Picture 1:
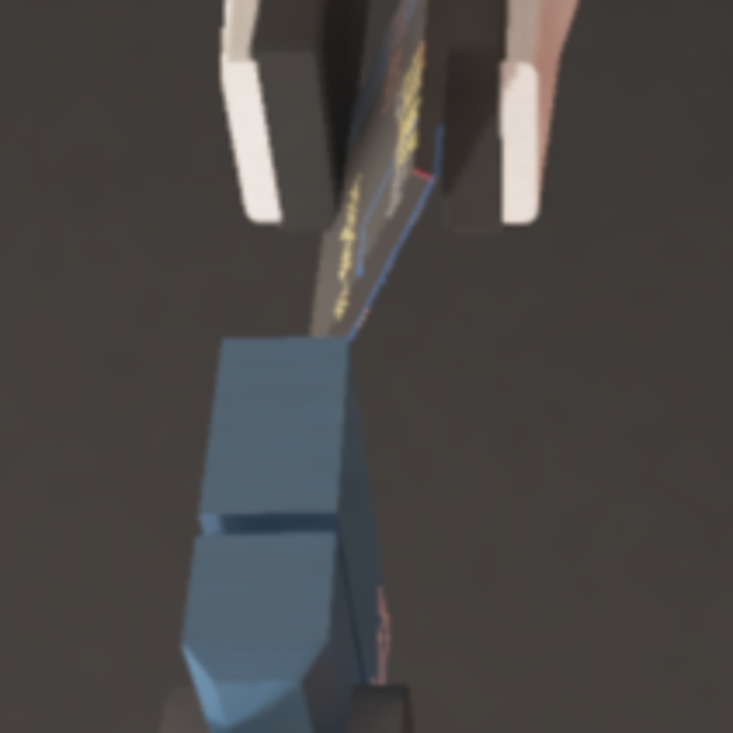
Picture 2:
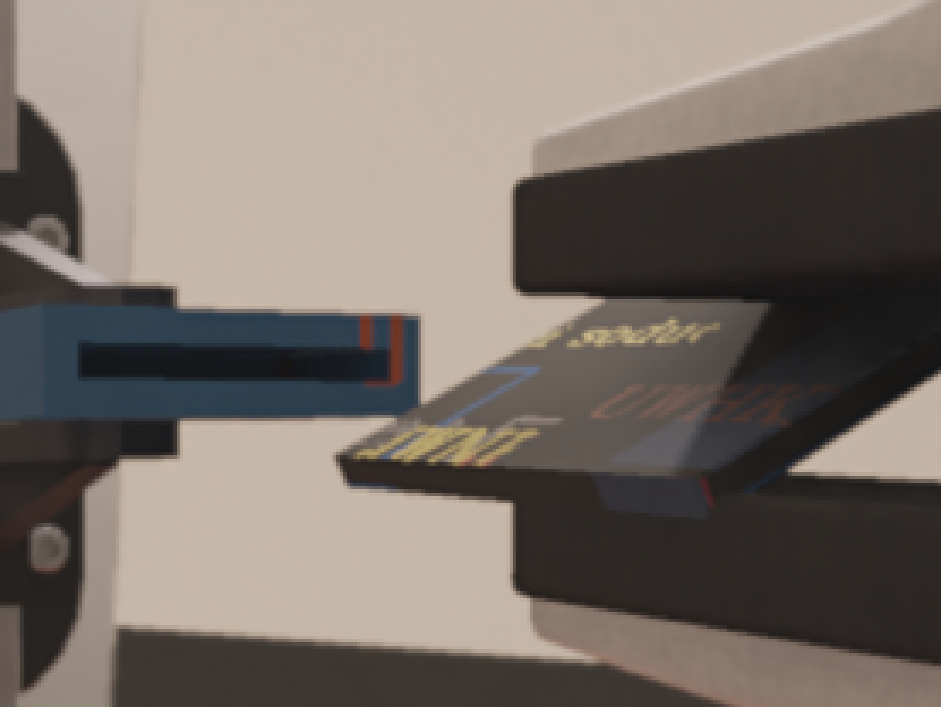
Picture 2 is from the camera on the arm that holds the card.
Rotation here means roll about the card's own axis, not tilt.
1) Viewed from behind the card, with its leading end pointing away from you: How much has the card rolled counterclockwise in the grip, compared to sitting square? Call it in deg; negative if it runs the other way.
26

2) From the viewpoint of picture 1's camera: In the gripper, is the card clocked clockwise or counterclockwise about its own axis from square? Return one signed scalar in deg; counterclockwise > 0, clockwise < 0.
-26

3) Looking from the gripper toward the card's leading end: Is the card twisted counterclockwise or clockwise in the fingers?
Counterclockwise

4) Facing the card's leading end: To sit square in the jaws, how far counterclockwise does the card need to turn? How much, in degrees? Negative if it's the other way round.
26
